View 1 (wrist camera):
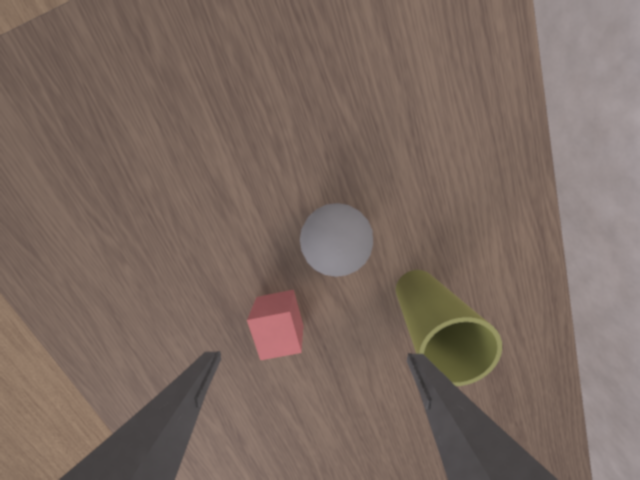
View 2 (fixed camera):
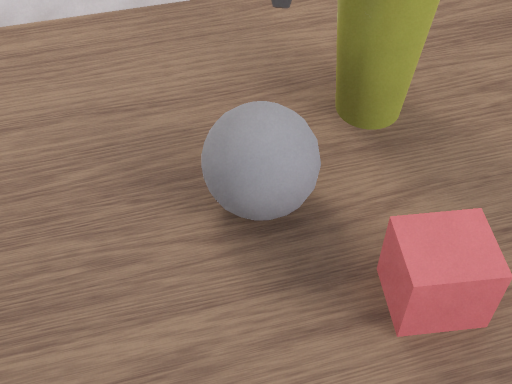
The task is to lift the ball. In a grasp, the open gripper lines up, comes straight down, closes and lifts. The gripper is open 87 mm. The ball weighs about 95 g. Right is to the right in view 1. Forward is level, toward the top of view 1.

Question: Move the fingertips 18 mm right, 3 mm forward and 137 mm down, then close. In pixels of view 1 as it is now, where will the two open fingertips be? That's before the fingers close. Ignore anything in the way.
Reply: (288, 249) and (383, 251)

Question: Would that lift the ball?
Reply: Yes
